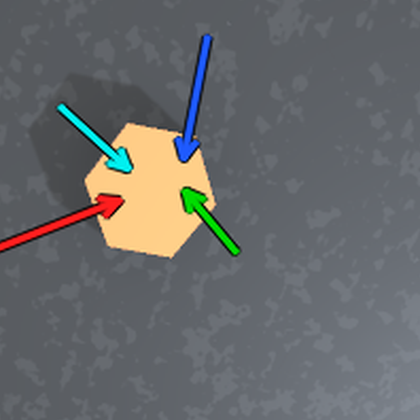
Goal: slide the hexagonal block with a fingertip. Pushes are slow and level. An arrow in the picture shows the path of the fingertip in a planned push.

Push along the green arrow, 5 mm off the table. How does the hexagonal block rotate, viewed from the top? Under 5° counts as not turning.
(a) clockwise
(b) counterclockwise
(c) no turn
b
